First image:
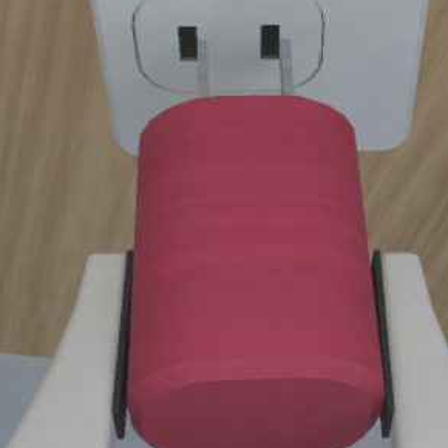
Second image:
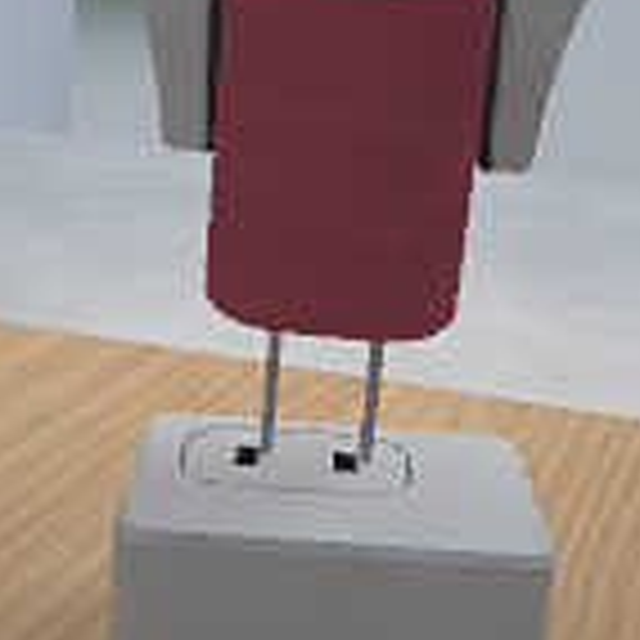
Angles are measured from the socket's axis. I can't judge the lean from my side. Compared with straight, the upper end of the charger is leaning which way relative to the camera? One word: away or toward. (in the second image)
toward

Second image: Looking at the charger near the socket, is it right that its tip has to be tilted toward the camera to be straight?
Yes

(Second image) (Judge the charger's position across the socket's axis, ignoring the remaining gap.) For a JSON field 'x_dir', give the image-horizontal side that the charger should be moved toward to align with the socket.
left

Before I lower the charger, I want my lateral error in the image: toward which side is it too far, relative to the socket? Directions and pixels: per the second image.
The right.
